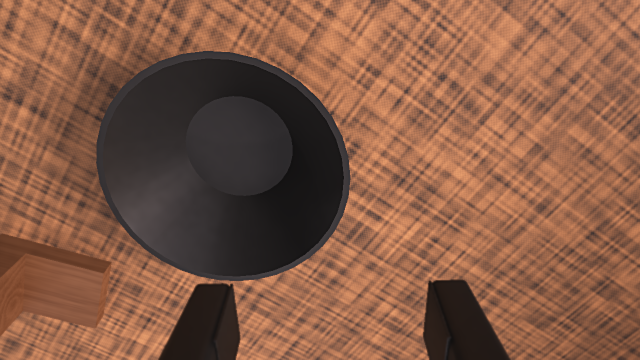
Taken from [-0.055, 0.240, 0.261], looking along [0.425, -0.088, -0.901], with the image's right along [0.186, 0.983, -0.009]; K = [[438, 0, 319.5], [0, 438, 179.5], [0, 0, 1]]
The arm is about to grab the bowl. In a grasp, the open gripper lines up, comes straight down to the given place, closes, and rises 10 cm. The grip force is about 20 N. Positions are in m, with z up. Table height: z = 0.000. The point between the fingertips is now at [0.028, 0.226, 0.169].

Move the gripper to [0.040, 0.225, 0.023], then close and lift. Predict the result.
It swings in the fingers, since they grip too far from its center of mass.

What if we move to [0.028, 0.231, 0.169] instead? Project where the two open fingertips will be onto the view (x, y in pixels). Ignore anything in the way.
[254, 309] and [443, 306]

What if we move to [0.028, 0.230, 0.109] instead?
[273, 203] and [403, 201]

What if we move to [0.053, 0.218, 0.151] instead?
[243, 333] and [396, 331]

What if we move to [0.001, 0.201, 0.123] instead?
[171, 169] and [318, 166]

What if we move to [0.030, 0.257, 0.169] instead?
[351, 303] and [543, 300]

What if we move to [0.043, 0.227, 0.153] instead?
[261, 311] and [422, 309]

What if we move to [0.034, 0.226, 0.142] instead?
[256, 268] and [409, 265]
